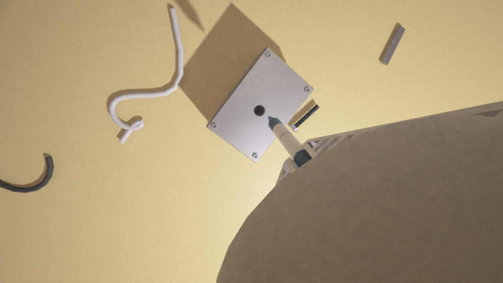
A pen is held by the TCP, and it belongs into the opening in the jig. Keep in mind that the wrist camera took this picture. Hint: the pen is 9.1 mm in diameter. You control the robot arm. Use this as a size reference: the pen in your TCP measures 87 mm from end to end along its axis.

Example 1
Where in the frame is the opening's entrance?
[259, 110]
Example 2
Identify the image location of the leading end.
[268, 116]
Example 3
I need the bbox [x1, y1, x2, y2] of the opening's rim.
[254, 105, 264, 115]
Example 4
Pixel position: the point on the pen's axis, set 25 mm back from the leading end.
[277, 127]
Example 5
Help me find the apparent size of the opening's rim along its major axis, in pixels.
11
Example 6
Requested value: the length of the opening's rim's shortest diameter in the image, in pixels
10
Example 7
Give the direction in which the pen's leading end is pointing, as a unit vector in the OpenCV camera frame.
[-0.19, -0.41, 0.89]
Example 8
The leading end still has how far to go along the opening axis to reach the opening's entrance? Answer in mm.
Unclear when looking along the axis: probably 23 to 46 mm. A side view would help.
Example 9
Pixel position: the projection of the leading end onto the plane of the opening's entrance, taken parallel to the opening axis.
[261, 113]
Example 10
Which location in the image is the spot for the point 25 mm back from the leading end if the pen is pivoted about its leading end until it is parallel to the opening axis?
[276, 119]
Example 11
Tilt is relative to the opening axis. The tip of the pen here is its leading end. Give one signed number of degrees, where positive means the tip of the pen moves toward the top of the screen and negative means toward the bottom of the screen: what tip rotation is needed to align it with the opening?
-13
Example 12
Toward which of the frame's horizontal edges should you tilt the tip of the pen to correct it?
Toward the bottom edge
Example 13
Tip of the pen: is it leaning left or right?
Left.
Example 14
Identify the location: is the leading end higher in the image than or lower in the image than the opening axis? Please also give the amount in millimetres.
2.5 mm lower
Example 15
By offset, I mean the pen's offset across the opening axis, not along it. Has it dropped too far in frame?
Yes
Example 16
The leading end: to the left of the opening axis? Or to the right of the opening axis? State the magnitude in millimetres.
1.8 mm right
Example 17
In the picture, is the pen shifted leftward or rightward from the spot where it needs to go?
It's shifted rightward.
